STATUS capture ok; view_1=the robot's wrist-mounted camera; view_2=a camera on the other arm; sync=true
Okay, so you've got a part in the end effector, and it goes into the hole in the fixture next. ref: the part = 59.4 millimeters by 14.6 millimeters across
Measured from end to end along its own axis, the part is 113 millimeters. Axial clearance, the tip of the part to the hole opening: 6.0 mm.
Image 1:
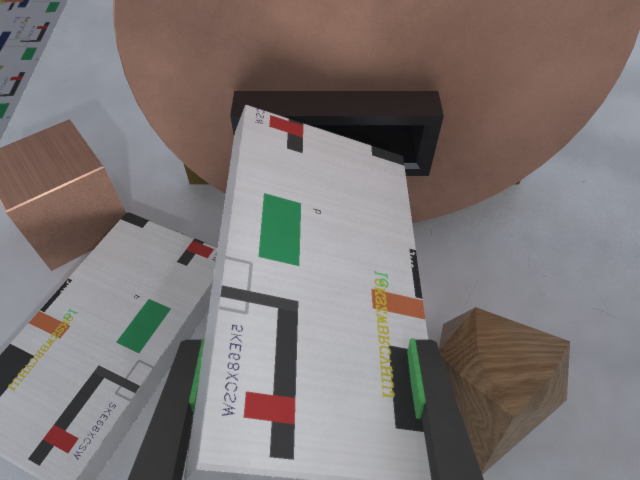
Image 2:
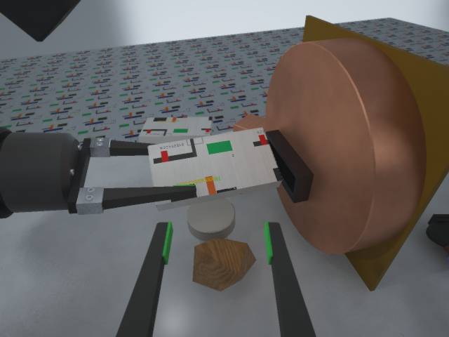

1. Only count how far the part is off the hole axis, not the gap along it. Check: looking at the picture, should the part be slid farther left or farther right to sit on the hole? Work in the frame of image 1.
Farther right

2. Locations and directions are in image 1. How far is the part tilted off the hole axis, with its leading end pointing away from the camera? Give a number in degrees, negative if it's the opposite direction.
0

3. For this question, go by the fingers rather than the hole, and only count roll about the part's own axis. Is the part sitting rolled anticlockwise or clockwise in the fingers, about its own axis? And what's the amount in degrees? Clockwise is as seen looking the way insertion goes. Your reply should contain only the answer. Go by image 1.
clockwise, 23 degrees

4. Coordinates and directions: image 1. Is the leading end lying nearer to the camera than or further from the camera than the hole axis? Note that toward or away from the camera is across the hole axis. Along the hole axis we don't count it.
nearer

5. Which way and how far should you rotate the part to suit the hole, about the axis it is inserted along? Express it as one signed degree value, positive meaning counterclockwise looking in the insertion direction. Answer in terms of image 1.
+23°

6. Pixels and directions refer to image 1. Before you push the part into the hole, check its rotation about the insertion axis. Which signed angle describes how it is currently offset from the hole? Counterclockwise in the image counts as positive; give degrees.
-23°
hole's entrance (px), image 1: (335, 147)
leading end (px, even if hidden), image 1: (320, 144)
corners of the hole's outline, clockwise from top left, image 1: (248, 128), (424, 128), (416, 166), (253, 166)
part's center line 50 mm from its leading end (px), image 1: (320, 259)
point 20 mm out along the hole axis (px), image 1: (337, 187)
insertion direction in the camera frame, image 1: [0.00, -0.80, 0.59]
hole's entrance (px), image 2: (278, 164)
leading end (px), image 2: (271, 156)
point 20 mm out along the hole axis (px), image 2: (259, 168)
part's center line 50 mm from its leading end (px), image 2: (220, 165)
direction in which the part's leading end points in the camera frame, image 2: [0.97, -0.18, 0.17]
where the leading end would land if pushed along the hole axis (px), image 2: (277, 155)
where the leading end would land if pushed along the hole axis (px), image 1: (320, 132)

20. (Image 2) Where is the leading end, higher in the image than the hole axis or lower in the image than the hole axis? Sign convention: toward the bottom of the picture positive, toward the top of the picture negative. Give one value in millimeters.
-9.5

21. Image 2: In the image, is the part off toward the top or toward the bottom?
Top
